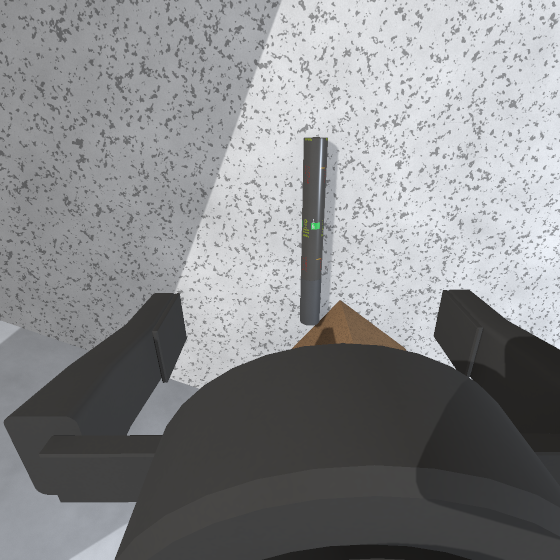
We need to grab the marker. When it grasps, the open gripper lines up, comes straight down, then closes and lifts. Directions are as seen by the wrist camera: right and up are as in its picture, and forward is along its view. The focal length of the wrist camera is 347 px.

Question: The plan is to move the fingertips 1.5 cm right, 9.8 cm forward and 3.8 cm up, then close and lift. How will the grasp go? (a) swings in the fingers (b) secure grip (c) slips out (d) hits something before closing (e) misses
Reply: e

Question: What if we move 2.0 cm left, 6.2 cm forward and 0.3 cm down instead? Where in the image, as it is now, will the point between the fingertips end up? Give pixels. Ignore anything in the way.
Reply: [268, 310]

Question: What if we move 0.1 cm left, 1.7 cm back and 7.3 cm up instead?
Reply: [312, 128]
